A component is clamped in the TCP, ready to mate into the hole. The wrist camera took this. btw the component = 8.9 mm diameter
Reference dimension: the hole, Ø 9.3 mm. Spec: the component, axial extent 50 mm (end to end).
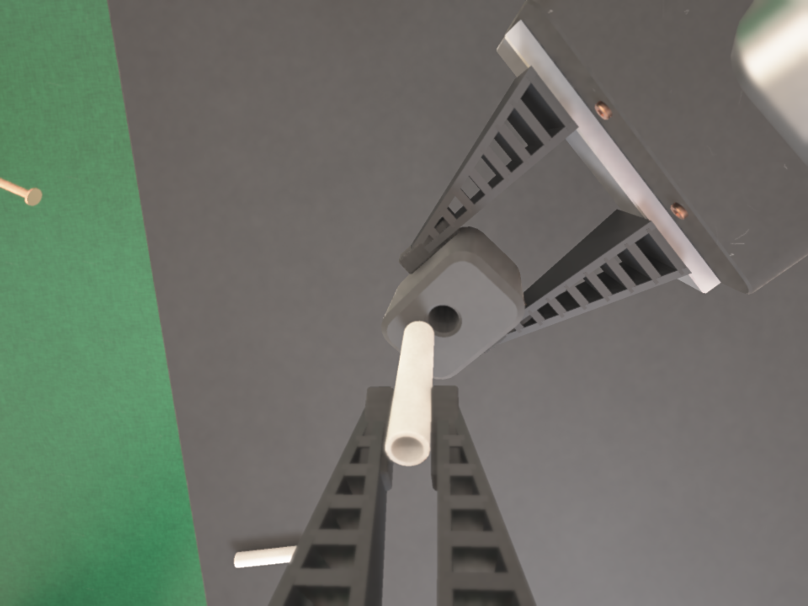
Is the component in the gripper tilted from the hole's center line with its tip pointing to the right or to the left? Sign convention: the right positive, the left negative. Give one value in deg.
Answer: -4.8
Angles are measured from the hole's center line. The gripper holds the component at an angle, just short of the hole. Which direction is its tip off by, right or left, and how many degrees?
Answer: Left, 4.8 degrees
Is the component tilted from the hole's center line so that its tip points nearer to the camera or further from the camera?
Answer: further
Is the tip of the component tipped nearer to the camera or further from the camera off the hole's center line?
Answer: further
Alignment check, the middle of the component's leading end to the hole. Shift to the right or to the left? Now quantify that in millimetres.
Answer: 5.9 mm right
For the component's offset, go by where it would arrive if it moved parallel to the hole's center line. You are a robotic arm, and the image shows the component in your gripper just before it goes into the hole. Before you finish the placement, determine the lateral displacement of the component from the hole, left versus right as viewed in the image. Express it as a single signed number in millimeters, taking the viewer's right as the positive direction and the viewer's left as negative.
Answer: -5.9 mm
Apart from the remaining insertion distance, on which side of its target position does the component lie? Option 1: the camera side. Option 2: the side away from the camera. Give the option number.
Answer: 2
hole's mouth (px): (443, 320)
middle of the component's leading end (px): (419, 334)
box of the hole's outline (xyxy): [427, 306, 458, 334]
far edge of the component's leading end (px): (416, 347)
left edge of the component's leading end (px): (404, 331)
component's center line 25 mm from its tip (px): (414, 380)
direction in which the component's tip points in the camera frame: [0.07, -0.41, 0.91]
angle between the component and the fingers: 23.3°
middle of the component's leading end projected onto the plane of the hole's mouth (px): (420, 330)
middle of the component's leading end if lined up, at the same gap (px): (442, 324)
